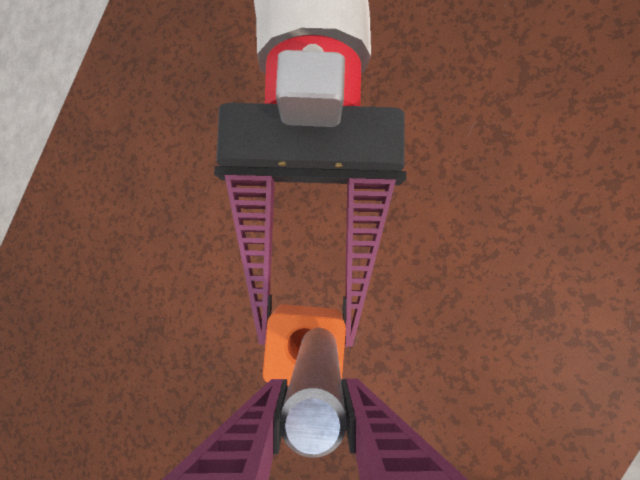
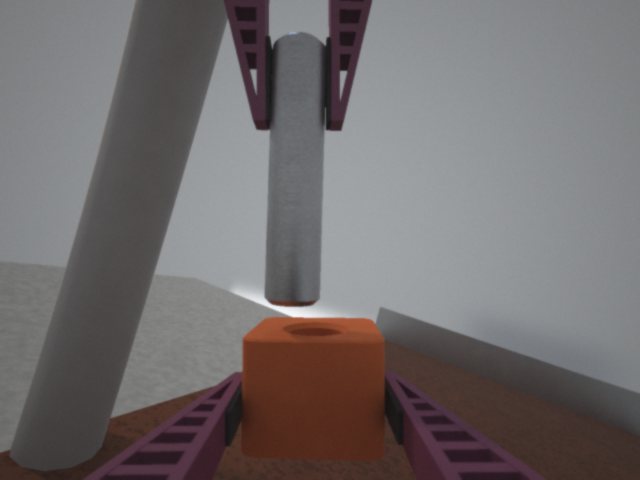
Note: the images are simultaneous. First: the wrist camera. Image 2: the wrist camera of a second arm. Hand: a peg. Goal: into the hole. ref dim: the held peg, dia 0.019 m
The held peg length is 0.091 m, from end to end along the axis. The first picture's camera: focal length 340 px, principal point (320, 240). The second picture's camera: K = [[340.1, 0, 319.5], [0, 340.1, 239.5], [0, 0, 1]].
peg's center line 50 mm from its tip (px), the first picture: (316, 376)
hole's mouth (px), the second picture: (315, 328)
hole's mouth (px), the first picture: (304, 346)
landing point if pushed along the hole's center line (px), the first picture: (319, 340)
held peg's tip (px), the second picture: (292, 303)
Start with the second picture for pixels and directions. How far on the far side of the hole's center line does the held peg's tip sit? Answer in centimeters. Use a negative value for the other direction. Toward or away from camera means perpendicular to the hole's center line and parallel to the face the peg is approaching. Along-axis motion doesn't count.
-0.3
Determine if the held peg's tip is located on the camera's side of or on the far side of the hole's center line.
camera's side
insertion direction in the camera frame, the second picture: [0.00, 1.00, -0.05]
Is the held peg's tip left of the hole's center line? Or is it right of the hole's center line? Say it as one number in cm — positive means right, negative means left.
-0.8
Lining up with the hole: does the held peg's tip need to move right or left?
right
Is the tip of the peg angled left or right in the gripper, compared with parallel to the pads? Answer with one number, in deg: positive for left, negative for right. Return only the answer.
2
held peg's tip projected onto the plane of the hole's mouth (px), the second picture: (291, 330)
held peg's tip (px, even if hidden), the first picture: (319, 344)
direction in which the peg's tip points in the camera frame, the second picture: [-0.03, 1.00, -0.04]
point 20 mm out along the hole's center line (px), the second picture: (316, 271)
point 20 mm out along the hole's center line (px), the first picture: (302, 356)
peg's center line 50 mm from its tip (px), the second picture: (296, 159)
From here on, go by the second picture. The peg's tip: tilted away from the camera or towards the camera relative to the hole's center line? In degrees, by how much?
away, 1 degree
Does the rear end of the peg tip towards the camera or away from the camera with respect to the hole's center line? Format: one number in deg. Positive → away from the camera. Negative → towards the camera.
-1
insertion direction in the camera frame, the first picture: [-0.01, 0.04, 1.00]
